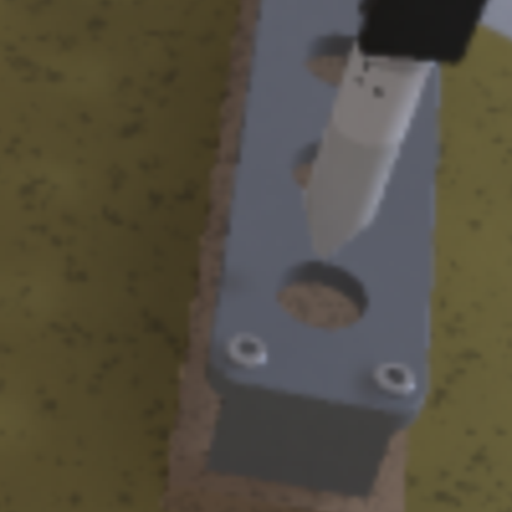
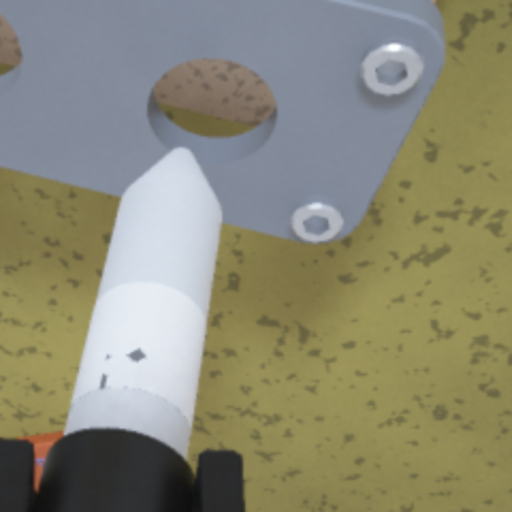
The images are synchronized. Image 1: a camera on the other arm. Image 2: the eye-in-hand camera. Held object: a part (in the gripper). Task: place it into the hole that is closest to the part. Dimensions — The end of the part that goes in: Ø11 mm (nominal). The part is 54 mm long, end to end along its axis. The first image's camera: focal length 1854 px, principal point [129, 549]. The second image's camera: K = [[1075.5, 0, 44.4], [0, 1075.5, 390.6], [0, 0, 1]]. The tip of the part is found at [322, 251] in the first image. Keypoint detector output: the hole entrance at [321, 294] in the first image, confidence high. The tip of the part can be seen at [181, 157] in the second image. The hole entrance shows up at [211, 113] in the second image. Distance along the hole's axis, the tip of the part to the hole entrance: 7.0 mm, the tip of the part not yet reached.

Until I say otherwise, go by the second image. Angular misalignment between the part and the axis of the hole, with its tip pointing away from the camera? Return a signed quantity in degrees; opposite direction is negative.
2.6
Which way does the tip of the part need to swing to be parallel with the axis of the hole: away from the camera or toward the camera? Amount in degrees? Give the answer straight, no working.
Toward, 2.6°
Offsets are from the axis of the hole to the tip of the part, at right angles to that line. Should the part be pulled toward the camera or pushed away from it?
pulled
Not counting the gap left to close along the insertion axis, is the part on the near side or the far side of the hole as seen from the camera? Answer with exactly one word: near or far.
far
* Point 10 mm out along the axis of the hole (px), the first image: [335, 249]
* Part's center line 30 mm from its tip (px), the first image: [375, 101]
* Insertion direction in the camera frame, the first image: [-0.13, 0.60, 0.79]
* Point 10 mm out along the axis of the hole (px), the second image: [201, 170]
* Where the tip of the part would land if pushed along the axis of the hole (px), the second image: [188, 118]
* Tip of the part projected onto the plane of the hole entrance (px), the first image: [313, 283]
